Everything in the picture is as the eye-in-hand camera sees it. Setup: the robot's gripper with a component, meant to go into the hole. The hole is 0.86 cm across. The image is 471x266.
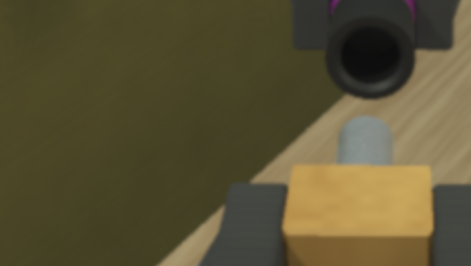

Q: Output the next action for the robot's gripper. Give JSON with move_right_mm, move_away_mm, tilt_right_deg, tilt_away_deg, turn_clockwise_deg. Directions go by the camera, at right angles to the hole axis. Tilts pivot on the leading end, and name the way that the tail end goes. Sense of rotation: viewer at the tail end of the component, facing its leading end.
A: {"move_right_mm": 0.0, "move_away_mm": 0.0, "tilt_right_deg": 0, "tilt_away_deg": 0, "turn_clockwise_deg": 0}

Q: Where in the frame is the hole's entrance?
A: (370, 58)

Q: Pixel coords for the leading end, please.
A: (366, 140)

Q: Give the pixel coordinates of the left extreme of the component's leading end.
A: (337, 138)

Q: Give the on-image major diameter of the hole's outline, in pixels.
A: 61 px

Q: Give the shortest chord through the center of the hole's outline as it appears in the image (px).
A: 55 px

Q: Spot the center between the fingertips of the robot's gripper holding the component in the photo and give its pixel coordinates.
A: (360, 246)

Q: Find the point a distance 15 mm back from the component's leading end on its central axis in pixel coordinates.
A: (362, 200)

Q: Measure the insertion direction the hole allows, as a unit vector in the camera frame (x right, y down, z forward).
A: [0.01, -0.36, 0.93]

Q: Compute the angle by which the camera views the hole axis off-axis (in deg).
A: 23°

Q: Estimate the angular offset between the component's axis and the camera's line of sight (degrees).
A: 27°

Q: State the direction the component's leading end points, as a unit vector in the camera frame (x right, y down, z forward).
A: [0.01, -0.36, 0.93]

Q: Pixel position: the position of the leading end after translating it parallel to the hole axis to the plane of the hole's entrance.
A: (370, 58)

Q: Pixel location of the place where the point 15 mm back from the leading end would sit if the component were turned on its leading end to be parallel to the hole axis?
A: (362, 200)
